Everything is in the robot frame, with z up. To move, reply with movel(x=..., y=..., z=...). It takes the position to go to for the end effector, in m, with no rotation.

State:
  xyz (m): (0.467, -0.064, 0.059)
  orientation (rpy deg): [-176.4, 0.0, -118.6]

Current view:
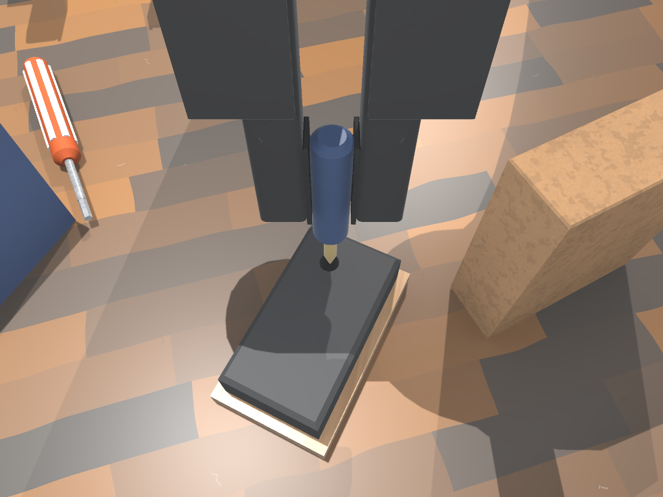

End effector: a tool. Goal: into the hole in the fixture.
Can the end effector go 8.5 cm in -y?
movel(x=0.467, y=-0.149, z=0.059)
